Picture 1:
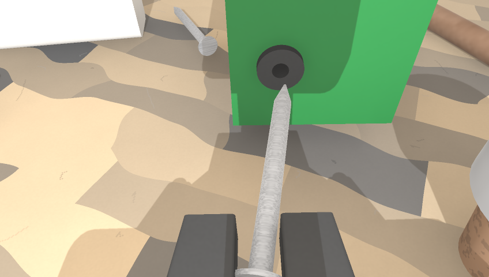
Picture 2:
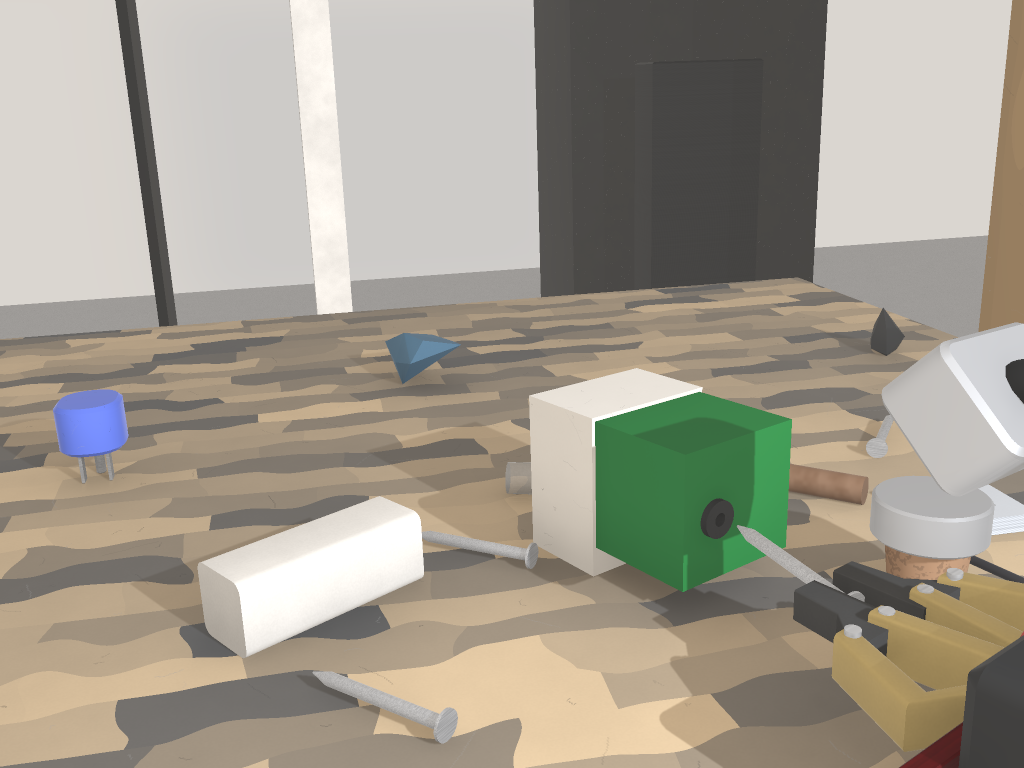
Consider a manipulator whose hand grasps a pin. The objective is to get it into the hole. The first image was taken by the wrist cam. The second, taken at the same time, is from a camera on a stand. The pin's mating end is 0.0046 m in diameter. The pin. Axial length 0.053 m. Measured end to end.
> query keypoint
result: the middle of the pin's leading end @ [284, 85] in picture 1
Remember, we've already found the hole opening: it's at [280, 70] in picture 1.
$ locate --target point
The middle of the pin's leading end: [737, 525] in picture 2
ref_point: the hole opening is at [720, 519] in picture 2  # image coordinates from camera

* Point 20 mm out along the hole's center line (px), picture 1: [286, 116]
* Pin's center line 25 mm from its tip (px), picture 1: [275, 157]
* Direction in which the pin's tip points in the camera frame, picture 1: [0.16, -0.77, 0.61]
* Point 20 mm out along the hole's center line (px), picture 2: [766, 539]
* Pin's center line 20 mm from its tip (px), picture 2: [777, 554]
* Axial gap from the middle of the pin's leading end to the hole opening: 7.0 mm
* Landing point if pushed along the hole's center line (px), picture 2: [721, 519]
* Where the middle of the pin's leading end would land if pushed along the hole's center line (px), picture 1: [283, 70]
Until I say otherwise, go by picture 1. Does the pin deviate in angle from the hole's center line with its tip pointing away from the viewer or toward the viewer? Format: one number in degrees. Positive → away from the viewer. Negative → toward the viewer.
-5
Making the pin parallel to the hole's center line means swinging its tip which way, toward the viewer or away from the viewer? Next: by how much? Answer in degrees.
5° away
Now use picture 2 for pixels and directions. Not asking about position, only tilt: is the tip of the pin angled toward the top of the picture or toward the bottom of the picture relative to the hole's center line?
Up
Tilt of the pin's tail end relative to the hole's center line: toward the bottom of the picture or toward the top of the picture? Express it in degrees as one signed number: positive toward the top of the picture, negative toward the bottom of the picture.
-10
